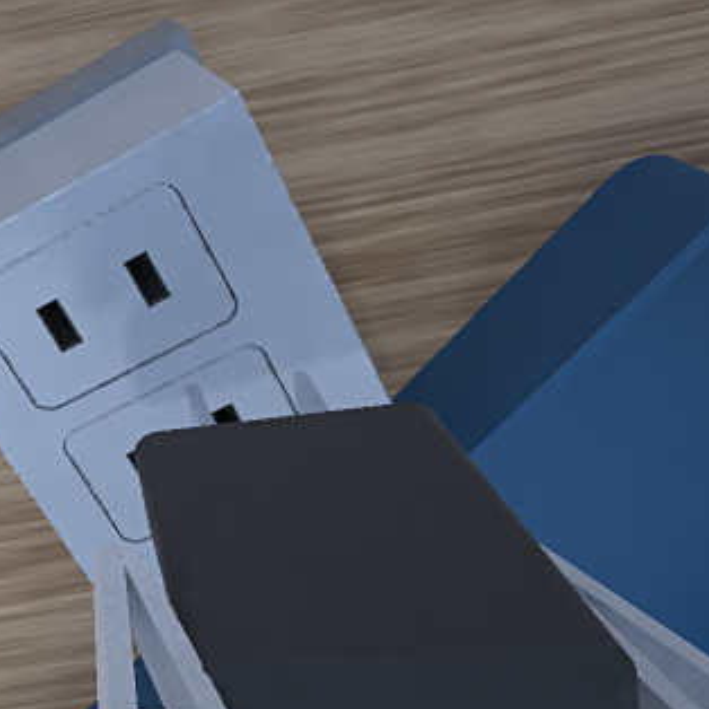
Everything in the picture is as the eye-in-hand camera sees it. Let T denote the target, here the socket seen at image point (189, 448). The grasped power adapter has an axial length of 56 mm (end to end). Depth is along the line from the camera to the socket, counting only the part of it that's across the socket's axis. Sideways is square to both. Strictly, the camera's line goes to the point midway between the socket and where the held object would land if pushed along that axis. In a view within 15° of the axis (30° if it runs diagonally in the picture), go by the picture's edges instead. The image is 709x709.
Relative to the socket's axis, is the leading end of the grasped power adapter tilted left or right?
right

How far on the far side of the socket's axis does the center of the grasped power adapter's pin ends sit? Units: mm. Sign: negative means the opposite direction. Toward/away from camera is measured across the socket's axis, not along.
-8.3

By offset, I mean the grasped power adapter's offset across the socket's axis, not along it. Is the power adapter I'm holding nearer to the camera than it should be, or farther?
It's nearer than it should be.

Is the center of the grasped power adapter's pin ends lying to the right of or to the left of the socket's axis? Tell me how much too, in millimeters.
10.1 mm right
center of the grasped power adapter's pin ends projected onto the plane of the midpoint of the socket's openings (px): (226, 372)
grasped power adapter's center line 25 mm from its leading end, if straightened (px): (356, 534)

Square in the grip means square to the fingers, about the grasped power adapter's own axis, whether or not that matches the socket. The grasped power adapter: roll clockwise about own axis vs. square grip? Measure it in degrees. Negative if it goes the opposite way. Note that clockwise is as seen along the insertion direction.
-16.3

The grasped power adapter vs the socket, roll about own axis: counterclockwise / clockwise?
clockwise
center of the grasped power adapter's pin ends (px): (247, 398)

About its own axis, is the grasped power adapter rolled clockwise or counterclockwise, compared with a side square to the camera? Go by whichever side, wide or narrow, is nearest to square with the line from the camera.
clockwise
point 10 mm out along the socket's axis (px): (221, 496)

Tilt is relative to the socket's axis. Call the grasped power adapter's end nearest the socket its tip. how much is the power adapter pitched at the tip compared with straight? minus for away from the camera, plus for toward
-11.7°

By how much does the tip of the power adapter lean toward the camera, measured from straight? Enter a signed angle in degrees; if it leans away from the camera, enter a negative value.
-11.7°
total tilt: 13.7°
